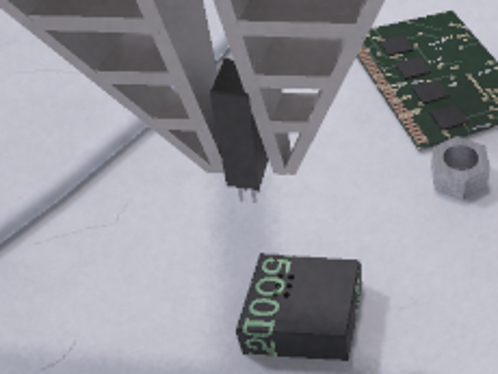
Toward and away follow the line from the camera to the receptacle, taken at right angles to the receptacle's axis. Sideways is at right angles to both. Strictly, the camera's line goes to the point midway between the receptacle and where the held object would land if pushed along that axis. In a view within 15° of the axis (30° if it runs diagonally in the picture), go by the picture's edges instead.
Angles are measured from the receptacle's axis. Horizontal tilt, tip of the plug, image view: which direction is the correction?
Right
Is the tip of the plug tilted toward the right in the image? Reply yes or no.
no
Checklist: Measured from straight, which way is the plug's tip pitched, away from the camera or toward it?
The tip is pitched 6° away from the camera.
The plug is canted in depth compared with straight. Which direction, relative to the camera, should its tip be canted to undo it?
Toward the camera
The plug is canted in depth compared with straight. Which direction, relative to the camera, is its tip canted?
Away from the camera
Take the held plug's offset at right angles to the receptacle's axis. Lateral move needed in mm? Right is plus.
2.4 mm
